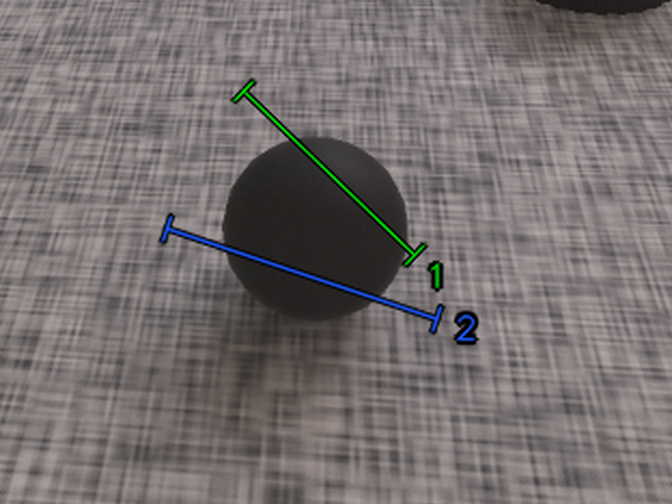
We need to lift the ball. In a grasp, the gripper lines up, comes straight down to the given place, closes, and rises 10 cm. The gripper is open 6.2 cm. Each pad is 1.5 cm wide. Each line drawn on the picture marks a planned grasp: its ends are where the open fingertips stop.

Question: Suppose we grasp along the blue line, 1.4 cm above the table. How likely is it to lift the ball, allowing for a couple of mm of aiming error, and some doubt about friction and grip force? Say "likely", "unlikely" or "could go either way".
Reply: likely
